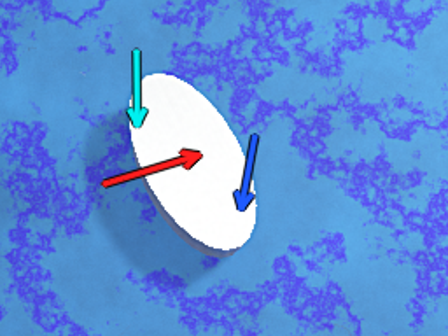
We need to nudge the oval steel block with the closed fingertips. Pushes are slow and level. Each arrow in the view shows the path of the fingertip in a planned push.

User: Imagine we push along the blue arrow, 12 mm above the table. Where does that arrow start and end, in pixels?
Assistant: From (254, 136) to (241, 207)

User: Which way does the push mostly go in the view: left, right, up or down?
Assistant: down

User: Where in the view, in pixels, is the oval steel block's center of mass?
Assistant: (191, 169)

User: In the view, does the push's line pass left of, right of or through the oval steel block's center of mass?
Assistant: Right of it

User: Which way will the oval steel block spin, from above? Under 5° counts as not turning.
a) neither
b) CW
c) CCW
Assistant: b
